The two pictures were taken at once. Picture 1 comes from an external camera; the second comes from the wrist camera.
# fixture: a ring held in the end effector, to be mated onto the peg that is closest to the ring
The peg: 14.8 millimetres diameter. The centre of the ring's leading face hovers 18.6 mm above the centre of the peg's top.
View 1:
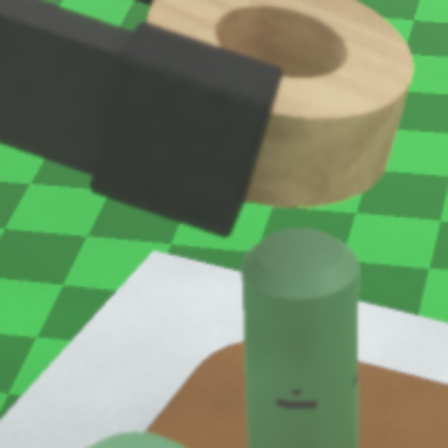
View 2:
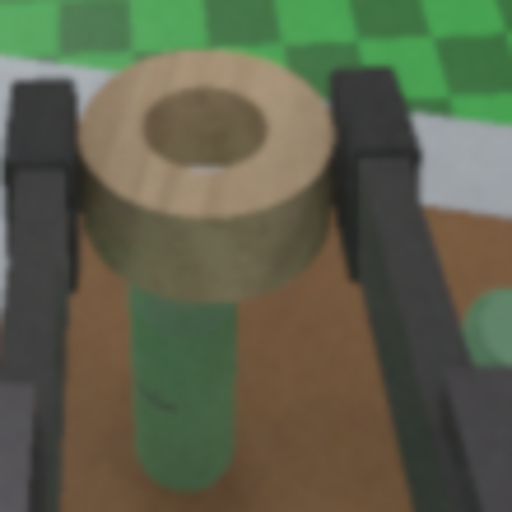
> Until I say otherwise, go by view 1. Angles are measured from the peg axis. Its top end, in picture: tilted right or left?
right
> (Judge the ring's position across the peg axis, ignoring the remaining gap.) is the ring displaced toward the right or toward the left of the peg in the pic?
toward the left
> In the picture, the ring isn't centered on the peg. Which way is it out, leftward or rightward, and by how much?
Leftward, 4.3 mm
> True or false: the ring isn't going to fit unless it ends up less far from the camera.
False
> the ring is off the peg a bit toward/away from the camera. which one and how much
toward, 2.0 mm
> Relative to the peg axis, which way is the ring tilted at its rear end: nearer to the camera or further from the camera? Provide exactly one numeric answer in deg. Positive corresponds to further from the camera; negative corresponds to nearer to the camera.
-3
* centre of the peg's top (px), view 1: x=299, y=251
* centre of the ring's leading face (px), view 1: x=261, y=130
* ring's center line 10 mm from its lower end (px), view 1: x=277, y=58
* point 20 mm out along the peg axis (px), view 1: x=297, y=111
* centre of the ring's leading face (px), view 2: x=206, y=209
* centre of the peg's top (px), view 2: x=182, y=275
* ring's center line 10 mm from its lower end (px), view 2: x=205, y=142
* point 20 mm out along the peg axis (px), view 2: x=181, y=177
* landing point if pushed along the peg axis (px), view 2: x=206, y=300
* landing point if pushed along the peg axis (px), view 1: x=265, y=261
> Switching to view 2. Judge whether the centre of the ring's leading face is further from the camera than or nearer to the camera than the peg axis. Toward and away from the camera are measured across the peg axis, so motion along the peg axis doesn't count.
nearer
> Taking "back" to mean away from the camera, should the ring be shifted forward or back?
back
